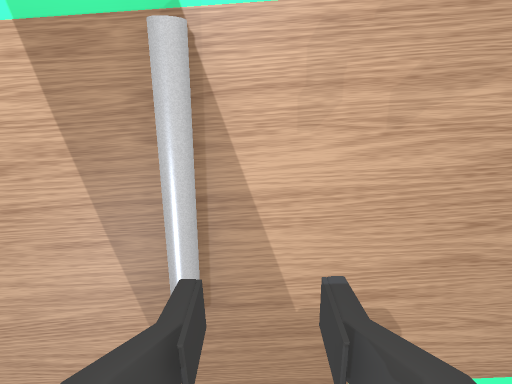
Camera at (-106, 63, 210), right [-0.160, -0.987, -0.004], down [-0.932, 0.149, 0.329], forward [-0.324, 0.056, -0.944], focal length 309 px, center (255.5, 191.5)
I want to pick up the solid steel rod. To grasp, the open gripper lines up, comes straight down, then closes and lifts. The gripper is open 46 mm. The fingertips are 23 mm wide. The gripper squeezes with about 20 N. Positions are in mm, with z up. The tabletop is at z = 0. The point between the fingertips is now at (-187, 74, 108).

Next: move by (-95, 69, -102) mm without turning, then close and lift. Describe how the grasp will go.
It swings in the fingers, since they grip too far from its center of mass.
